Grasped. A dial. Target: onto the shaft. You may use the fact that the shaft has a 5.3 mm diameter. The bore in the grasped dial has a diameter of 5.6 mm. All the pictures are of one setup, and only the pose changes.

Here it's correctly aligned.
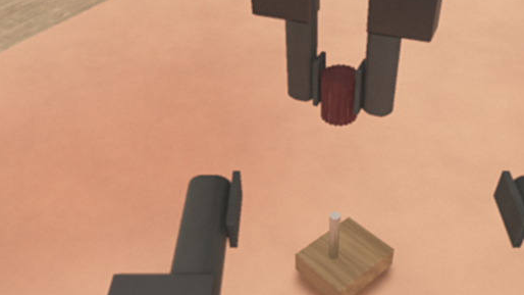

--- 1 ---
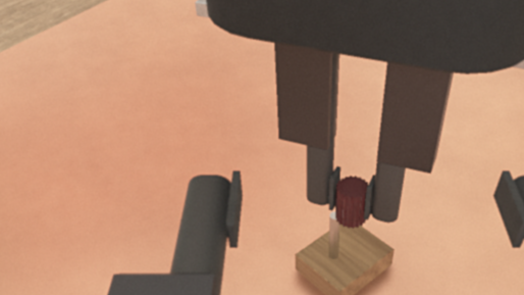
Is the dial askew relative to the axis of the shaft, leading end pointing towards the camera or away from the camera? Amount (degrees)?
0 degrees
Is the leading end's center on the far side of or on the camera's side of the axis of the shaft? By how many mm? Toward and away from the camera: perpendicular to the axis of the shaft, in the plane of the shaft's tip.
3.4 mm to the camera's side
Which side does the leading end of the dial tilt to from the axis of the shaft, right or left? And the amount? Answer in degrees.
0 degrees
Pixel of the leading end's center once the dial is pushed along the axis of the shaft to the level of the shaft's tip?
(350, 221)
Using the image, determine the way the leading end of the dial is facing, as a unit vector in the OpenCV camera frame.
[0.03, 0.73, 0.68]
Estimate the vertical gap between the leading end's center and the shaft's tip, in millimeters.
3.0

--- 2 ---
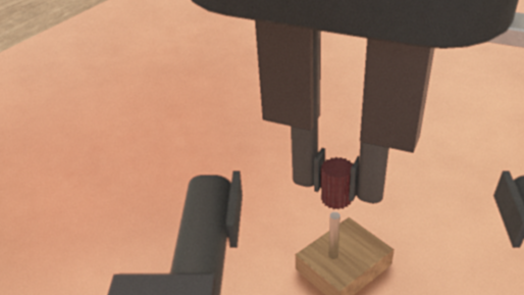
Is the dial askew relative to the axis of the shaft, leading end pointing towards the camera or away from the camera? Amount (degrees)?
0 degrees
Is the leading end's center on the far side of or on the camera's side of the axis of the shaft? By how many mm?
1.5 mm to the far side
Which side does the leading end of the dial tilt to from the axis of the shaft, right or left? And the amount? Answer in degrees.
0 degrees
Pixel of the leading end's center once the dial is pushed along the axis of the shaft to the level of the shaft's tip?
(336, 213)
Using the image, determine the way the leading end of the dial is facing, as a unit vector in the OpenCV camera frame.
[0.02, 0.73, 0.68]
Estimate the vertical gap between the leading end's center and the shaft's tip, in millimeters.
9.6
